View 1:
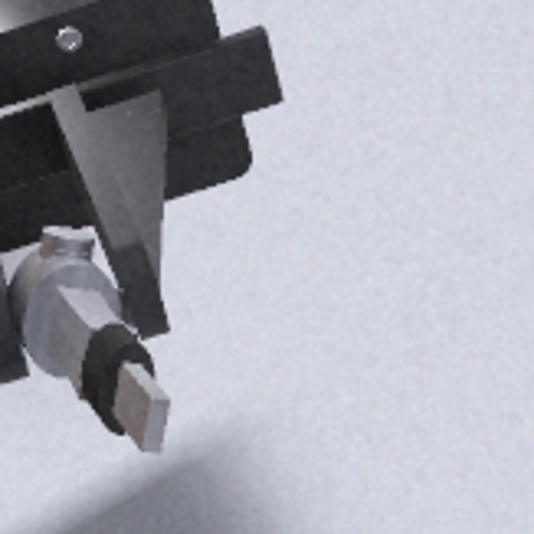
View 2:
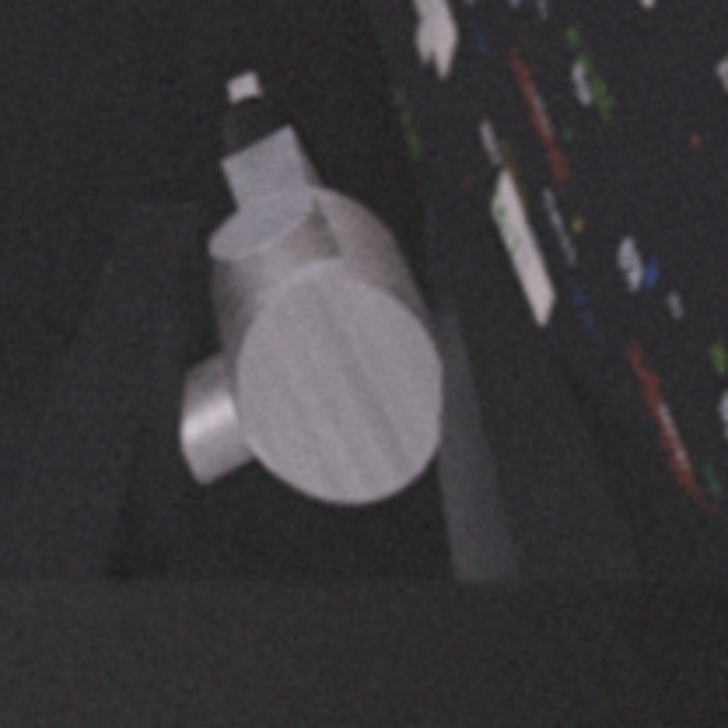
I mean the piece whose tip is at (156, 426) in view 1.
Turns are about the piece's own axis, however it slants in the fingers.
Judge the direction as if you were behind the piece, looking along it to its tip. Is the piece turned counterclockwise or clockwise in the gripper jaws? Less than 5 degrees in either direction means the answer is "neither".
counterclockwise
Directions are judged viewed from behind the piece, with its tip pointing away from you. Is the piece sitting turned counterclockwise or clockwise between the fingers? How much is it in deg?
counterclockwise, 27 degrees
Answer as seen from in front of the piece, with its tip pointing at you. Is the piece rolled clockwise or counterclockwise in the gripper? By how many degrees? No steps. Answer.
clockwise, 27 degrees
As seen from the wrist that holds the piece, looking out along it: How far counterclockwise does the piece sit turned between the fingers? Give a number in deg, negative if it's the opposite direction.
27
